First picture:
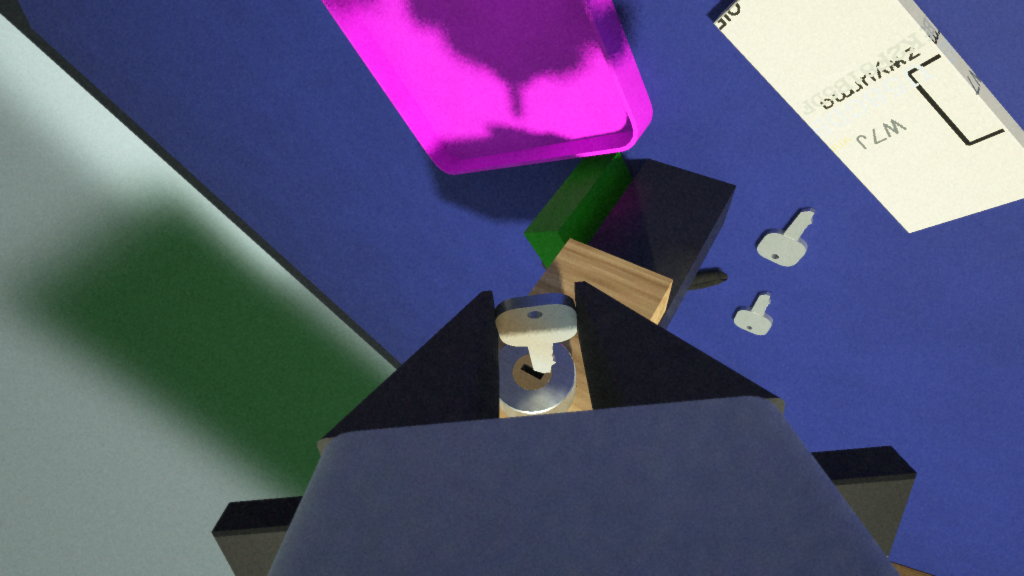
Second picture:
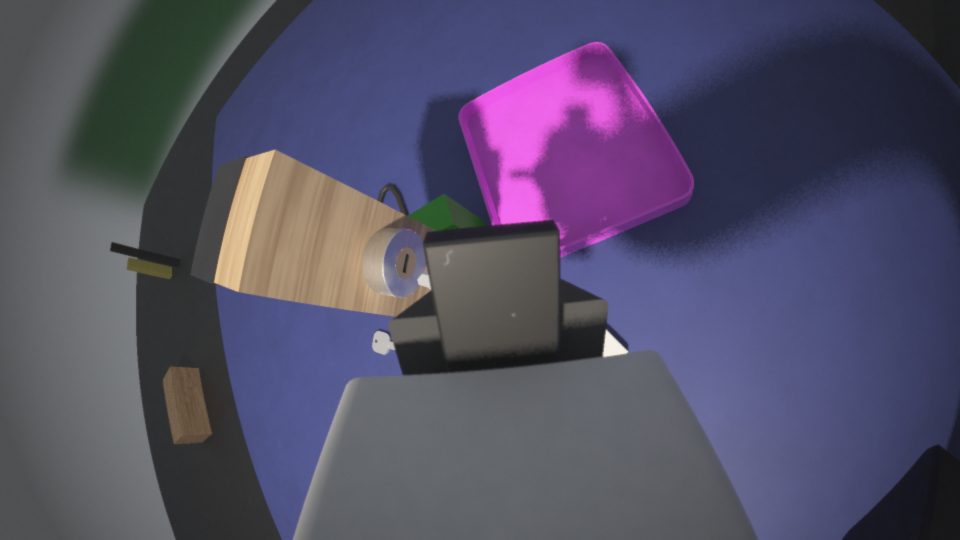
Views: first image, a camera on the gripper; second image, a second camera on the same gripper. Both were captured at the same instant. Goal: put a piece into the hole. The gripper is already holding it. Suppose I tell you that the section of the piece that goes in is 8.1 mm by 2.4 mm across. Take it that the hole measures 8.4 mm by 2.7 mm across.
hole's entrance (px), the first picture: x=532, y=371
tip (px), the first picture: x=546, y=369
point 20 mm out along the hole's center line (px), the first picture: x=527, y=344
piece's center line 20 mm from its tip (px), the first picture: x=540, y=342
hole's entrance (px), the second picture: x=406, y=263
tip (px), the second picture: x=419, y=280
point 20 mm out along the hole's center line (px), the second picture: x=443, y=267
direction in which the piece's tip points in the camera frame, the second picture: [-0.86, -0.09, 0.50]
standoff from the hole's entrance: 9.5 mm
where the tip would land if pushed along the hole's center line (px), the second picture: x=402, y=278
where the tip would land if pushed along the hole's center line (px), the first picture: x=548, y=381
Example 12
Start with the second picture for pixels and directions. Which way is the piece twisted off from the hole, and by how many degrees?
Counterclockwise, 37°
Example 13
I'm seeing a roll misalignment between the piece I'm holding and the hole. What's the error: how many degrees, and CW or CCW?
37° CCW
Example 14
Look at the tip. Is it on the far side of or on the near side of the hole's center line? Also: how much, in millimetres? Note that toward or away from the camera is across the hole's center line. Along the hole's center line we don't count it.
near side, 1.1 mm
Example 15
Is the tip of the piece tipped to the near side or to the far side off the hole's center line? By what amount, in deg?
far side, 3°
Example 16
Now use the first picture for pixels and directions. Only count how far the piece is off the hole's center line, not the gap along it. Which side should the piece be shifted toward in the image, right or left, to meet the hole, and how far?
Left, 4.9 mm
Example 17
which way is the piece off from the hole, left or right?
right
